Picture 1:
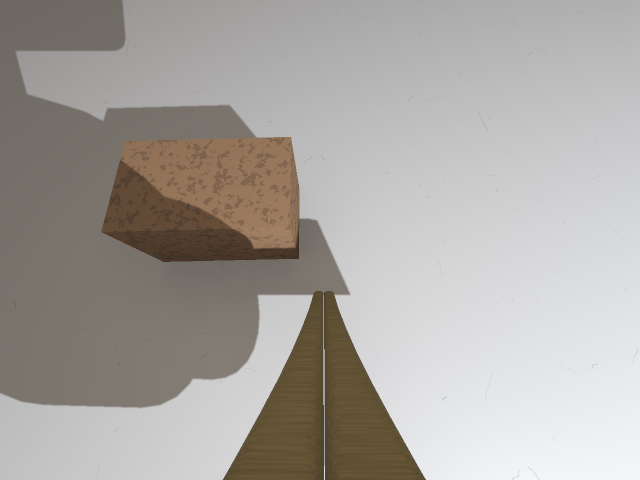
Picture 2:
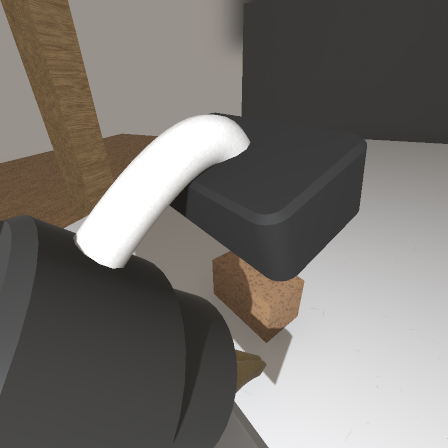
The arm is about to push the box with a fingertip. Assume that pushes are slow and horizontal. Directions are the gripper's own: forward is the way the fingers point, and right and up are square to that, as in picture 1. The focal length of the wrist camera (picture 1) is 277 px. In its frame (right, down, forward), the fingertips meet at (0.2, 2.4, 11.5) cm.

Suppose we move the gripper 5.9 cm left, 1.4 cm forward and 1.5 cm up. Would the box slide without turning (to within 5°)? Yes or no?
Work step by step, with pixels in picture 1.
The push goes from (323, 299) to (190, 251).
In picture 1, it goes mostly left.
The center of mass is at (220, 205). Projected to the push's height, it's at (228, 216).
The push's line passes below the center of mass.
Pushing left, below the center of mass, turns it clockwise.
Answer: No
